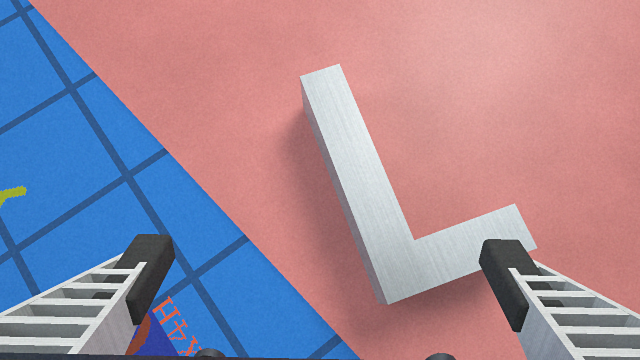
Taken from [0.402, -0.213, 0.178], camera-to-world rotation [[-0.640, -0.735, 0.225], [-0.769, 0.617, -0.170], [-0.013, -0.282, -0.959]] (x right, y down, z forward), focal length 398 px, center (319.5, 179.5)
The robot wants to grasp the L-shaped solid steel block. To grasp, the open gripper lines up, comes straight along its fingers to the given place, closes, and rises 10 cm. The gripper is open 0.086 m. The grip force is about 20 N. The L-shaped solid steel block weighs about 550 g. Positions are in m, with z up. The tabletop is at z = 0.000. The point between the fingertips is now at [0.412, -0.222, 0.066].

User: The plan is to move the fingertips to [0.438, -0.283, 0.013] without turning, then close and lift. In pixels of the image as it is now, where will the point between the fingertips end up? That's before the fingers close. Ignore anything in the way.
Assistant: [392, 129]

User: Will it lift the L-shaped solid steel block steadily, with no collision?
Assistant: Yes
